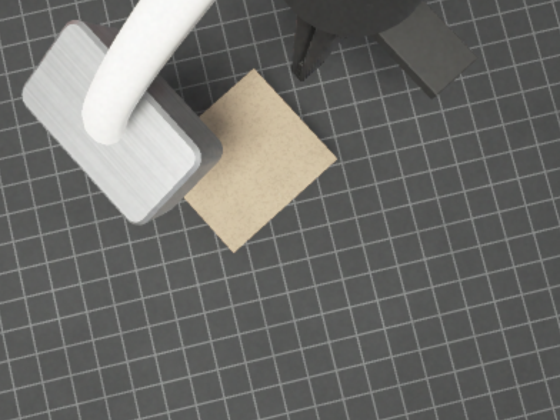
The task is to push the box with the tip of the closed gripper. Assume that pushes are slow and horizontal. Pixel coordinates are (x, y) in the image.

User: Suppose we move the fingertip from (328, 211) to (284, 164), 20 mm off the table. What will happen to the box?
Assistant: It slides, and turns counterclockwise by about 10° (seen from above).
